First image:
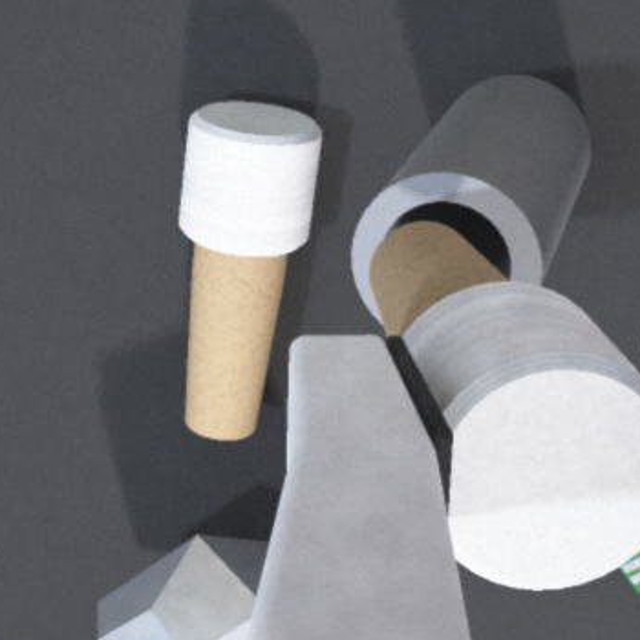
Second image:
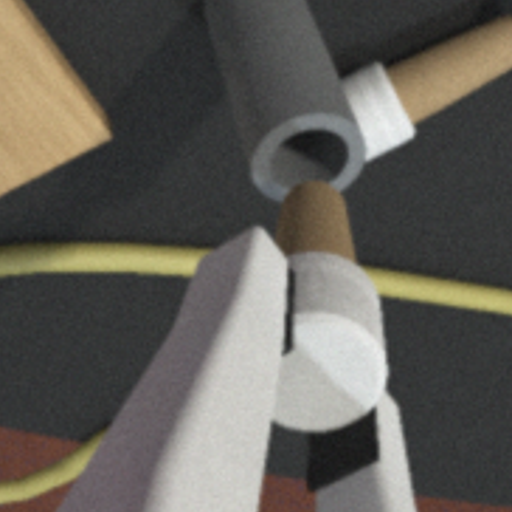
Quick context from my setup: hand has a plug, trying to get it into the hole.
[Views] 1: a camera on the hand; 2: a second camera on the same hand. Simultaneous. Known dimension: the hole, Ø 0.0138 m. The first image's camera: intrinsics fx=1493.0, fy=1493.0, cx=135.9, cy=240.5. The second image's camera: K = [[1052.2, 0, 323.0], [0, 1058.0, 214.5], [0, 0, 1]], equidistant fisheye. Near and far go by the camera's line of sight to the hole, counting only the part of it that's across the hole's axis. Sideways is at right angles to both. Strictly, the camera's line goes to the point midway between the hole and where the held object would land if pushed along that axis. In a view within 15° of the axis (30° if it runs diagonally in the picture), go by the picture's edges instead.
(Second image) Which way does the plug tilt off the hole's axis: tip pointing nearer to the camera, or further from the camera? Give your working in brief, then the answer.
If it were straight, the plug would be seen about 46° from end-on
It's seen about 26° from end-on
Its rear end leans 46 - 26 = 20° nearer to the camera, so its tip points further from the camera
Answer: Further
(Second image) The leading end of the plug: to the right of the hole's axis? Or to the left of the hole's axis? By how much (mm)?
Left, 2.2 mm
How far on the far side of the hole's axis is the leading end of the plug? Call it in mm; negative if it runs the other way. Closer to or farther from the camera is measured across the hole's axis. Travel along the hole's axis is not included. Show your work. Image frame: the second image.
The second image: tip at (313, 210), hole at (309, 160)
The first image: tip at (421, 271), hole at (444, 264)
Let g be the gap along the axis, d the offset away from the second image's camera, and s the offset to the right in the second image
s ≈ -2.2 mm
In the second image it looks 7.7 mm out along the axis: 0.69 g + 0.72 d + 0.01 s = 7.7
In the first image it looks -1.5 mm across the axis (right is positive): -0.99 d + 0.15 s = -1.5
Solving: g = 10.0 mm, d = 1.2 mm
Answer: 1.2
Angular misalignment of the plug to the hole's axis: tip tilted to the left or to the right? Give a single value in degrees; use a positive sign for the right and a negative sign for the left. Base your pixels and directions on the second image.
8
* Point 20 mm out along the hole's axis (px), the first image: (404, 331)
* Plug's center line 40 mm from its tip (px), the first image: (529, 438)
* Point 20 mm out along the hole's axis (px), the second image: (339, 244)
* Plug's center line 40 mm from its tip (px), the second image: (313, 348)
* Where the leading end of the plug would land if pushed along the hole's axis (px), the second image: (299, 169)
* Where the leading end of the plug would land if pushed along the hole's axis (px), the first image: (440, 241)
